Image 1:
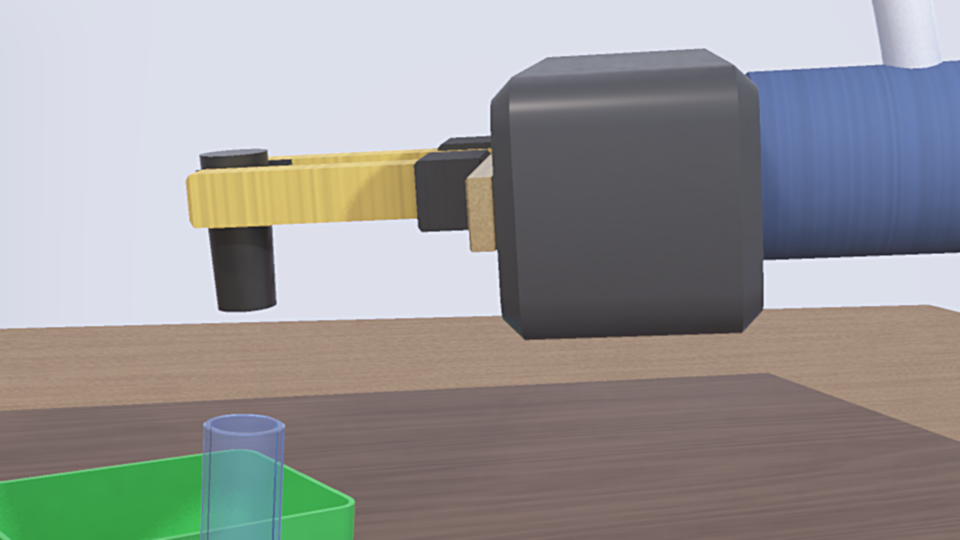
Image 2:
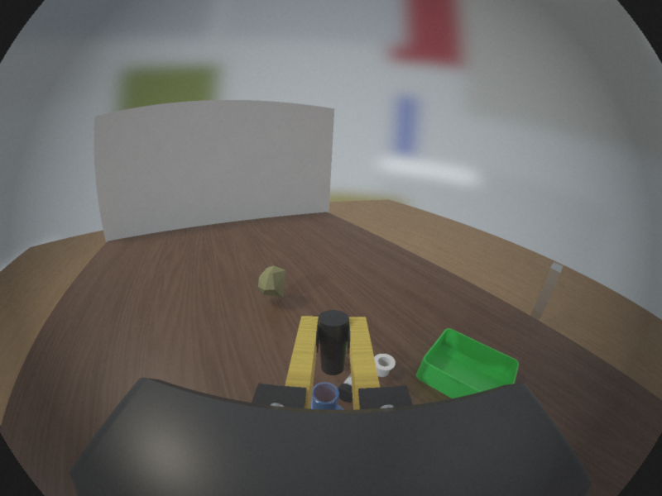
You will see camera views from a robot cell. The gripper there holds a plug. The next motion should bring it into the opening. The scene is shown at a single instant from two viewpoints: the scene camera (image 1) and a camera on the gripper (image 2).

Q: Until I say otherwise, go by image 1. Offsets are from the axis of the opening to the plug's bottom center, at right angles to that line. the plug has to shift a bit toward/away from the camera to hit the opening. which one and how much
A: toward, 4.2 mm

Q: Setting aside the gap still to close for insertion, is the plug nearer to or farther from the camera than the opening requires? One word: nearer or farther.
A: farther

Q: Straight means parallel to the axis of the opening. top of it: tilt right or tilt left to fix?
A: right

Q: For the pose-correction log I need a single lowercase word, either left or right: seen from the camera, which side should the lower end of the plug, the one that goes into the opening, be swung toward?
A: left

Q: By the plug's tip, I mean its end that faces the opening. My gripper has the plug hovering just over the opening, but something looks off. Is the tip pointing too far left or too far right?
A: Too far right.
